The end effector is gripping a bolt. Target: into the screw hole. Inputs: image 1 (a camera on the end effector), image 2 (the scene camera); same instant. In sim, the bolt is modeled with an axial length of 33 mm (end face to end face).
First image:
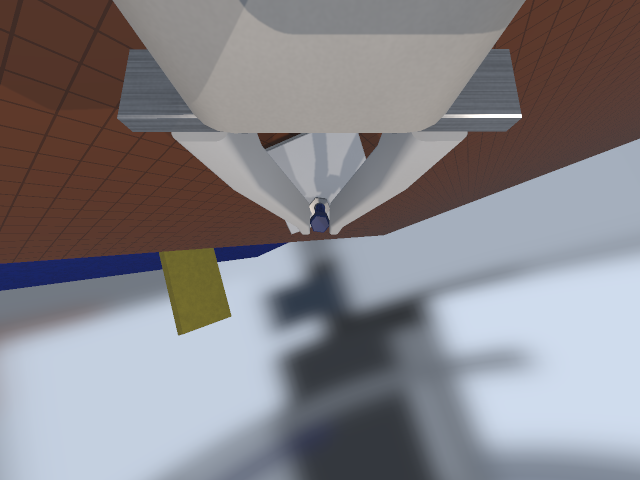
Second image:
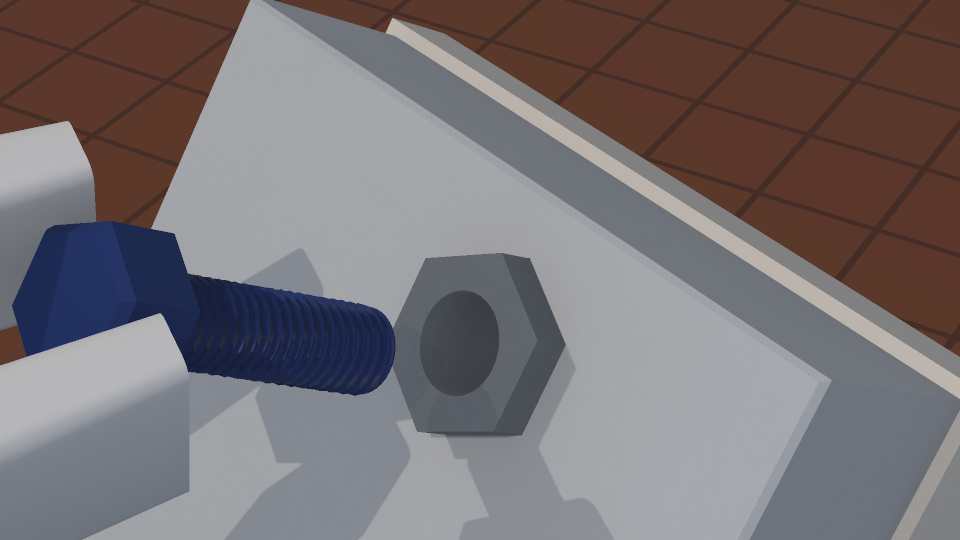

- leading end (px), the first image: (320, 208)
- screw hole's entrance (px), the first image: (319, 208)
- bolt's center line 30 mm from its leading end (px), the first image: (319, 222)
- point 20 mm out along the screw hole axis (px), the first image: (319, 216)
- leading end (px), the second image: (364, 350)
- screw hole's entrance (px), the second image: (458, 343)
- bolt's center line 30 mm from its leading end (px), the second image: (99, 308)
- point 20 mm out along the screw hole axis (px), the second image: (298, 318)
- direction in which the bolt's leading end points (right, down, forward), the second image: [0.64, 0.13, 0.76]
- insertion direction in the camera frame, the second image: [0.66, 0.12, 0.74]
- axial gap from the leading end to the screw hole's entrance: 0.9 cm
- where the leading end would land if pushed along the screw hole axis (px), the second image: (436, 360)
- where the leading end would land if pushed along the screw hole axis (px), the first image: (320, 204)
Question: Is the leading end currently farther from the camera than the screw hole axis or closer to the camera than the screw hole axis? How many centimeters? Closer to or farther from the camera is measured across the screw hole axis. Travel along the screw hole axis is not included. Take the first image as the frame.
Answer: closer, 0.3 cm
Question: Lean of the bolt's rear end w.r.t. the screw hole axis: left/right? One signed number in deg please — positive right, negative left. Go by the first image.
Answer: 0
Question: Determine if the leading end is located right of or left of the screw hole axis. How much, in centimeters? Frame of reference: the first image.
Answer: 0.0 cm
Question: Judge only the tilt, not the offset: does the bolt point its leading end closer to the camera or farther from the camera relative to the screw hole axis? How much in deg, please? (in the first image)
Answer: closer, 1°
